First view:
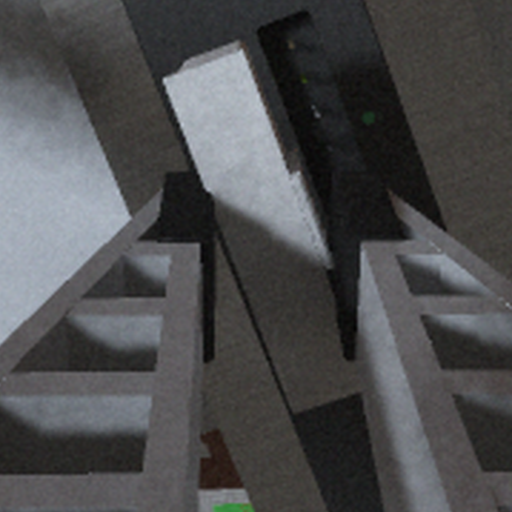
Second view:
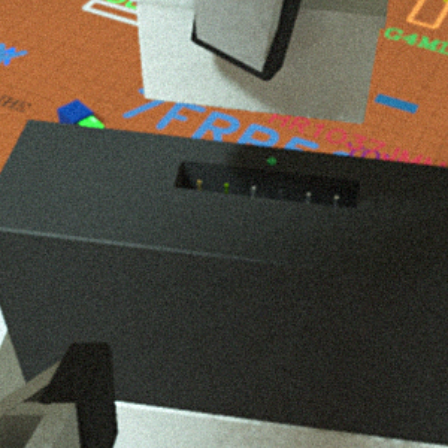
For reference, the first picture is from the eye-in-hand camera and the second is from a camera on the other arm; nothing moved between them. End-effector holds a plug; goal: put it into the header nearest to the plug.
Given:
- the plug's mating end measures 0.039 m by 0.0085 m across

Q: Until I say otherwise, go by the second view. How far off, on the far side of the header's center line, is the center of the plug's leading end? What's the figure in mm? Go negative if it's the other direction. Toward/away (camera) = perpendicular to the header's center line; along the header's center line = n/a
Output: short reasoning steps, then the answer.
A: The second view: leading end at (256, 97), header at (267, 184)
The first view: leading end at (265, 189), header at (324, 133)
Let g be the gap along the axis, d the offset away from the second view's camera, and s the offset to the right in the second view
s ≈ -3.1 mm
In the second view it looks 15.1 mm out along the axis: 0.75 g + 0.66 d + 0.01 s = 15.1
In the first view it looks -9.9 mm across the axis (right is positive): 1.0 d + 0.07 s = -9.9
Solving: g = 28.7 mm, d = -9.7 mm
Final answer: -9.7
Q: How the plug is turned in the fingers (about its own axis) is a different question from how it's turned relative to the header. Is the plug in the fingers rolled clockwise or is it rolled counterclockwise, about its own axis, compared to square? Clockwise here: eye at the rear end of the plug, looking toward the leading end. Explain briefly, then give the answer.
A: Across its leading end, its midline runs from (149, 85) to (364, 110)
Square in the fingers, that would run from (164, 65) to (355, 133)
So it's rolled about 20° counterclockwise
Final answer: counterclockwise
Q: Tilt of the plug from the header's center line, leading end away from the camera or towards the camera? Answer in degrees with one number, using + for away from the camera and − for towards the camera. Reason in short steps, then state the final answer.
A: If it were straight, the plug would be seen about 54° from end-on
It's seen about 54° from end-on
Its rear end leans 54 - 54 = 0°
Final answer: 0
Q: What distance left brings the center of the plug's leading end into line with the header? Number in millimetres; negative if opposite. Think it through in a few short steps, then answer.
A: Leading end at (256, 97), header at (267, 184)
Gap along the axis ≈ 28.9 mm
Pushed straight in, it lands at (251, 214)
Its miss has a component of 14.5 px left
Scale that way ≈ 4.73 px/mm
Offset = 14.5 / 4.73 = 3.1 mm
Final answer: -3.1
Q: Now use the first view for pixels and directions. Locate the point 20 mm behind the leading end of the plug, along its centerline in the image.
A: (268, 237)
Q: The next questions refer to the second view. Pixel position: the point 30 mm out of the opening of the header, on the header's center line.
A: (274, 62)
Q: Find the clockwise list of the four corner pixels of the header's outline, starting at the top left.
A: (181, 160), (360, 180), (358, 209), (172, 187)
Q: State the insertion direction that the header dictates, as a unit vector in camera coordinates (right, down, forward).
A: [-0.03, 0.64, 0.77]
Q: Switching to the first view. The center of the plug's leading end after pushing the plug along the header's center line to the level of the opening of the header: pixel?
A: (261, 143)
